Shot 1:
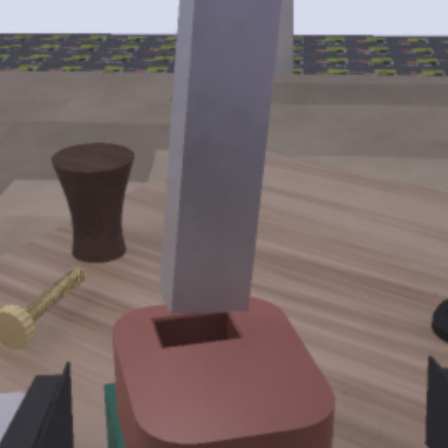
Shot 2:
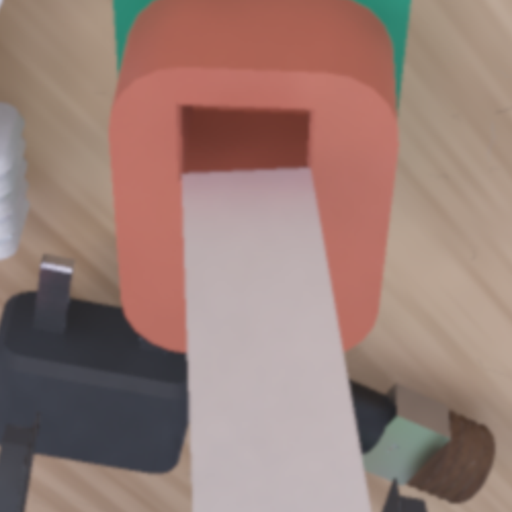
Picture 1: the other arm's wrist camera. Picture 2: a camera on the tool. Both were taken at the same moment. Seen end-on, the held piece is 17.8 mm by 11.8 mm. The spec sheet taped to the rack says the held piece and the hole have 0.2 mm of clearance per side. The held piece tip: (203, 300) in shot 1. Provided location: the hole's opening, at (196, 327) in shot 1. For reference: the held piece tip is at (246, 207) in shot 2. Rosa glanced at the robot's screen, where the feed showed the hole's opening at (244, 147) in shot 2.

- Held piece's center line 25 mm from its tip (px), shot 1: (212, 196)
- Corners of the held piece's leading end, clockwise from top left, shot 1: (159, 291), (232, 288), (248, 310), (171, 314)
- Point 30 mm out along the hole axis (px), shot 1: (194, 211)
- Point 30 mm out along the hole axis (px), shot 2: (233, 282)
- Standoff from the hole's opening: 9.2 mm
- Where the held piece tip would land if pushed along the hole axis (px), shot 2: (250, 169)
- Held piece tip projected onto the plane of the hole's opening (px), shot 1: (203, 335)

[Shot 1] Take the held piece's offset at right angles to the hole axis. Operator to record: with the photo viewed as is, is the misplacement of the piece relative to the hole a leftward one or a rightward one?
Rightward

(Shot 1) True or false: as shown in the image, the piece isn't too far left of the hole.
True

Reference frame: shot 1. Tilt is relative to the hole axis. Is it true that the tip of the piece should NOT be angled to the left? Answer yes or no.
yes

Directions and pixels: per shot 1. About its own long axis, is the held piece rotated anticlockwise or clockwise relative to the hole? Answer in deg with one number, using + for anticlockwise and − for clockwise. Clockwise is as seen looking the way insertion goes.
2

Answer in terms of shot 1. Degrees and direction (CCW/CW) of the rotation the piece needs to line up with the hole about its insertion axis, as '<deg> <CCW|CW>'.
2 CW

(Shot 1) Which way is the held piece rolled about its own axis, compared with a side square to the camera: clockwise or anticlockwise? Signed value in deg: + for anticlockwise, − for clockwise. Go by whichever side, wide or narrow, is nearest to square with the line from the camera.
18

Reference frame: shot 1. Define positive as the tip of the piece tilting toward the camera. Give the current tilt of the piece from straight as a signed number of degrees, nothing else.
5

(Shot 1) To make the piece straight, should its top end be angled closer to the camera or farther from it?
It should be angled closer to the camera.

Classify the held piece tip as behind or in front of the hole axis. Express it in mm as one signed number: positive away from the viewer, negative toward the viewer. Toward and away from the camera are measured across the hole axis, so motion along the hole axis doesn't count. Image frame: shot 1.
-3.4

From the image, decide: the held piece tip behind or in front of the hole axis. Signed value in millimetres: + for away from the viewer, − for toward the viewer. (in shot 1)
-3.4

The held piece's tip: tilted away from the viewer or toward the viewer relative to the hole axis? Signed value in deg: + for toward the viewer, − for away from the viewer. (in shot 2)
-4

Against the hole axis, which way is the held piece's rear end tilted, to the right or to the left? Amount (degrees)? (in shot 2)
Right, 6 degrees
